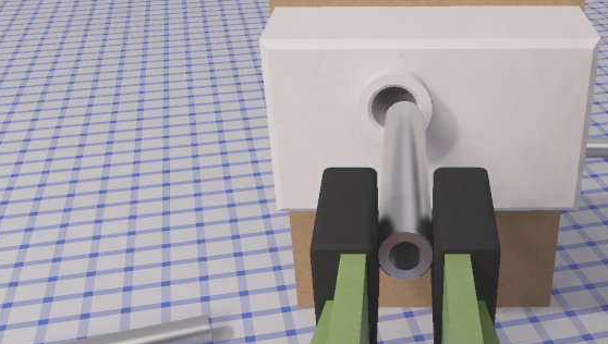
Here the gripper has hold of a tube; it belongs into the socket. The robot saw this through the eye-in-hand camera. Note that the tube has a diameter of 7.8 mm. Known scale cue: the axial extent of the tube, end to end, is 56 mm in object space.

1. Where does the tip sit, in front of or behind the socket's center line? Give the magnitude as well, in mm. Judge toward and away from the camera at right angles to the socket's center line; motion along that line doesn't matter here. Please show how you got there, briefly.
Tip at x=404, y=120, socket at x=394, y=110
Gap along the axis ≈ 13.4 mm
Pushed straight in, it lands at x=404, y=95
Its miss has a component of 15.0 px toward the viewer
Scale that way ≈ 4.48 px/mm
Offset = 15.0 / 4.48 = 3.3 mm
=> in front, 3.3 mm
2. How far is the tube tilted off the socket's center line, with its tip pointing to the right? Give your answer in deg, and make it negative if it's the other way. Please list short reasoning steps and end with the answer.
Tip at x=404, y=120
50 mm back along its center line: x=405, y=237
If it were straight, that would be at x=404, y=257
The difference has a component of 0.2 px to the right
At about 7.03 px/mm, that's 0.2 / 7.03 = 0.0 mm
Its tail end leans asin(0.0 / 50) = 0° that way
=> 0
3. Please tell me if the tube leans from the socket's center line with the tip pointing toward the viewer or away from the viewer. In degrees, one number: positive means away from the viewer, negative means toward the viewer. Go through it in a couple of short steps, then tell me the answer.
If it were straight, the tube would be seen about 23° from end-on
It's seen about 19° from end-on
Its tail end leans 23 - 19 = 4° toward the viewer, so its tip points away from the viewer
=> +4
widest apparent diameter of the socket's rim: 46 px
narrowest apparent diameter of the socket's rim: 43 px
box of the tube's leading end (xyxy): [384, 101, 424, 139]
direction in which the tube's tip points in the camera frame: [0.00, -0.48, 0.87]
